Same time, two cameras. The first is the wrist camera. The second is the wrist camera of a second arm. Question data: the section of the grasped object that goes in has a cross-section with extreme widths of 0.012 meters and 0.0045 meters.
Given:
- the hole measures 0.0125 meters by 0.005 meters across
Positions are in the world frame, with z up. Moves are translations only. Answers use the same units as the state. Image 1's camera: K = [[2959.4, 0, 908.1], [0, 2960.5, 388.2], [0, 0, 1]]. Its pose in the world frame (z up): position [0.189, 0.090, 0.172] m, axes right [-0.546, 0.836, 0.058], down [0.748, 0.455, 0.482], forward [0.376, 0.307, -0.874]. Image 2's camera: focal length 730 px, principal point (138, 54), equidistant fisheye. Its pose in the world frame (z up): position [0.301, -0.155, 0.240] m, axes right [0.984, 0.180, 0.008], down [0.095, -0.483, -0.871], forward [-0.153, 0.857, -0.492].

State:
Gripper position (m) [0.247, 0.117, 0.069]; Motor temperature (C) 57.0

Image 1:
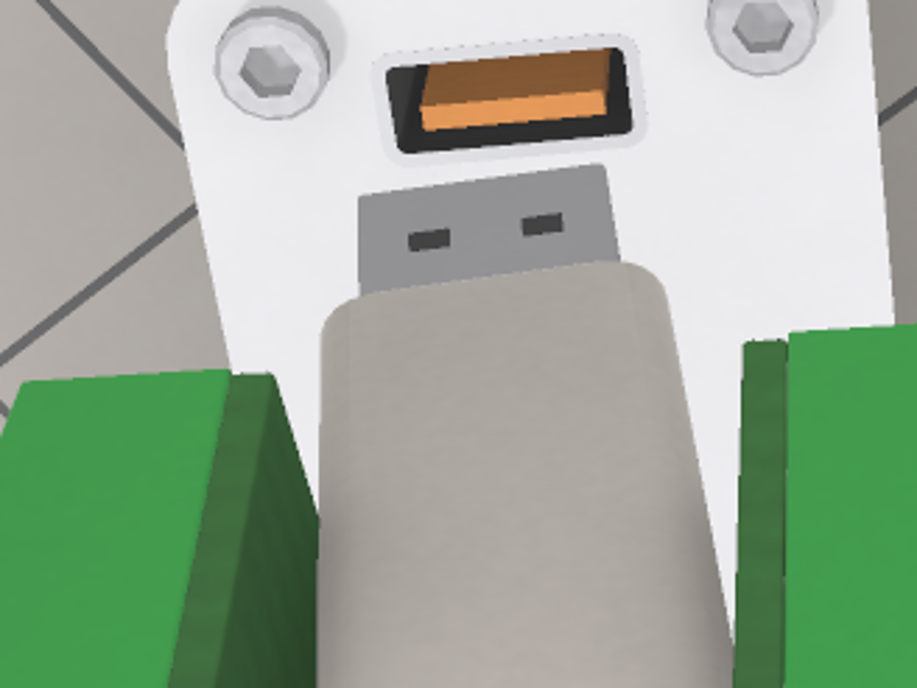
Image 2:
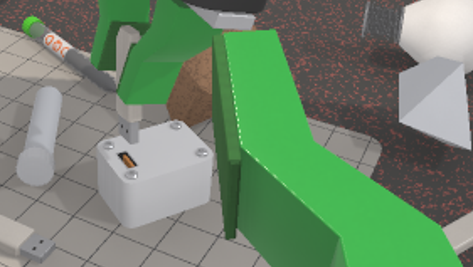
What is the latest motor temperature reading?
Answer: 57.0 C

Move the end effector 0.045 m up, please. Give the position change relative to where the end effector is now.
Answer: [0.000, 0.000, 0.045]
